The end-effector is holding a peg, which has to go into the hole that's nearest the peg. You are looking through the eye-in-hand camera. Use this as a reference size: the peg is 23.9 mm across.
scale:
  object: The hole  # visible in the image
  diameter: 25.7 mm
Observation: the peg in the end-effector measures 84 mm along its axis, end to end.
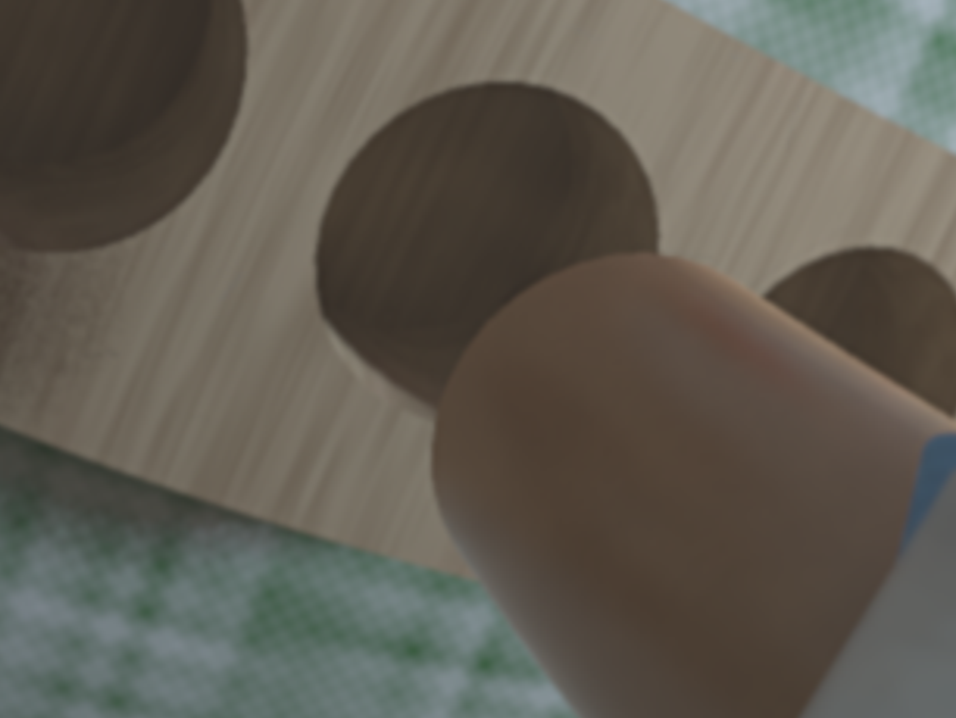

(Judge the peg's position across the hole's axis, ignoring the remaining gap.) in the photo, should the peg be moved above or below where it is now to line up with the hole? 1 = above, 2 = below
1
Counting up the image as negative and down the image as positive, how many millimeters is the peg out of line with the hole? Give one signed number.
+4.0 mm
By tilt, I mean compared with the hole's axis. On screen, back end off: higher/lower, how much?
Higher, 3°
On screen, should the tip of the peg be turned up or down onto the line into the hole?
up
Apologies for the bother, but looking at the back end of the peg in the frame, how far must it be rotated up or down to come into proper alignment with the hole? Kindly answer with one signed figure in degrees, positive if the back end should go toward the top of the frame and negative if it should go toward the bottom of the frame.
-3°
